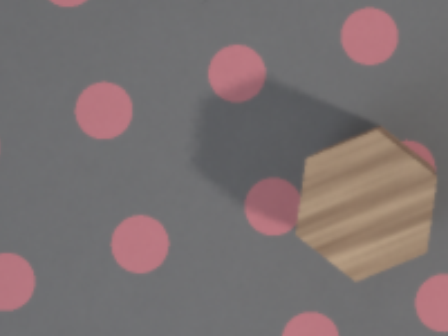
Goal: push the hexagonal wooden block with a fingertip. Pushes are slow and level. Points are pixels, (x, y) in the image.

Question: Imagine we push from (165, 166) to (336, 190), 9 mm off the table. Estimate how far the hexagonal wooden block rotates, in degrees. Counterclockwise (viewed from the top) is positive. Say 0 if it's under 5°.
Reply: 0
